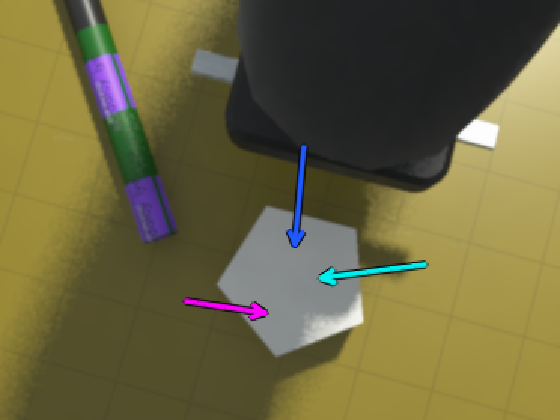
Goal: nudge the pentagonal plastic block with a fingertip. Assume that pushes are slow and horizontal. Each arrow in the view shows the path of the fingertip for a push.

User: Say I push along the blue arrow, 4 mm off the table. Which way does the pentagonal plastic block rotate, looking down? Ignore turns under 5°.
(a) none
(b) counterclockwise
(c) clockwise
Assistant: a

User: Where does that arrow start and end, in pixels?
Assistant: From (303, 147) to (294, 244)
